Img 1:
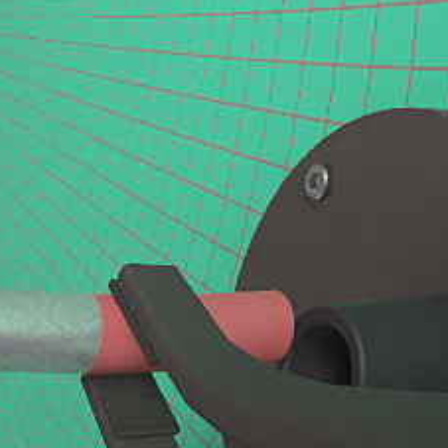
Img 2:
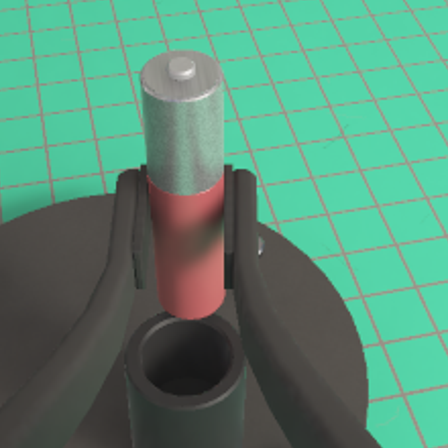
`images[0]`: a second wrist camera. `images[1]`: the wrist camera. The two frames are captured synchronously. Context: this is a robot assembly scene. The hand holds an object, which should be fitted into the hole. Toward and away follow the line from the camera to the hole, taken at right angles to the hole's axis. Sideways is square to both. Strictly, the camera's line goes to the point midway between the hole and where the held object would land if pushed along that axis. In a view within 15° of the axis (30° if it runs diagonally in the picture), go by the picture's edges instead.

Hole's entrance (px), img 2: [185, 355]
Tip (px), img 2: [191, 293]

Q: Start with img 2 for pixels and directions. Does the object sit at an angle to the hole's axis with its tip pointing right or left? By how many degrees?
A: Right, 1.1°

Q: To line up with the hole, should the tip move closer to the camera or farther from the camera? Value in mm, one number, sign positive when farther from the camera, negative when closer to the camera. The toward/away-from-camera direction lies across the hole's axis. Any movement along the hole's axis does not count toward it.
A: -10.7

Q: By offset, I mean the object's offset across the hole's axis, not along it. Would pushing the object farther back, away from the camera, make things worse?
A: Yes
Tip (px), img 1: [273, 326]
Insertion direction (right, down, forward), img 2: [-0.02, 0.73, 0.68]
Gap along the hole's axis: 1.0 mm
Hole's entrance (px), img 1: [315, 374]
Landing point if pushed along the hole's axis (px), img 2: [191, 297]
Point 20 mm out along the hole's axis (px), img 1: [176, 386]
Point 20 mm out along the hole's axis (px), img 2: [183, 268]
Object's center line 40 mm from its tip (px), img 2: [182, 97]
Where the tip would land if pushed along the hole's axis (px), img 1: [279, 326]

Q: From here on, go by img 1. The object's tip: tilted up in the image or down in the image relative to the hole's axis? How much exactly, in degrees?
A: Up, 0.9°

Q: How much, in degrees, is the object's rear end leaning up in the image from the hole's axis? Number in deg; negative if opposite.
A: -0.9

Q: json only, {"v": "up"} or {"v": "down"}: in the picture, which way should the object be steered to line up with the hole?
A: {"v": "down"}

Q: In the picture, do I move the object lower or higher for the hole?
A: Move it lower in the picture.

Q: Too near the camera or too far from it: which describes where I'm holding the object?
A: Too far from it.

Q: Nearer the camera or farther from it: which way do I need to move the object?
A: Nearer the camera.
